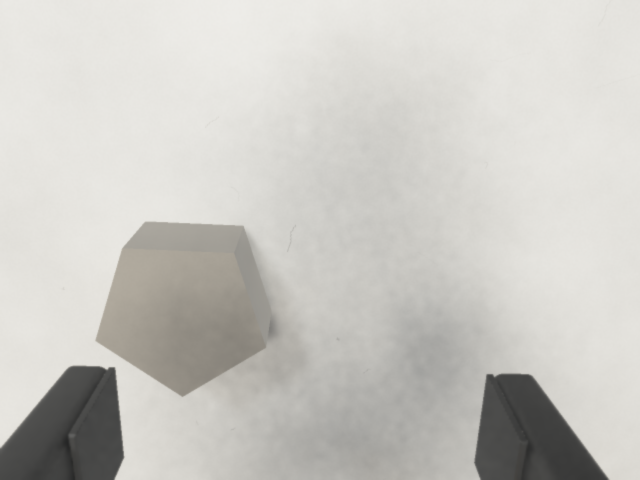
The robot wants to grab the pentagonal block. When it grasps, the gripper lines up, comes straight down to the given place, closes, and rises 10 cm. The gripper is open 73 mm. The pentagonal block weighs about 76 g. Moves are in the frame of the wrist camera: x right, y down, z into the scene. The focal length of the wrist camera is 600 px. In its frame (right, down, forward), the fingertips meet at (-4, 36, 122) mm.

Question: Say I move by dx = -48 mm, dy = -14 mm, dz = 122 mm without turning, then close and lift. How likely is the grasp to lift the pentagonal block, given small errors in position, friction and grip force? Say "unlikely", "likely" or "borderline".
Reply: likely

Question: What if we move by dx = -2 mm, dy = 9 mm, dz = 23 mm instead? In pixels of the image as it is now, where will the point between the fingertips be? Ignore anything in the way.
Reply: (295, 424)
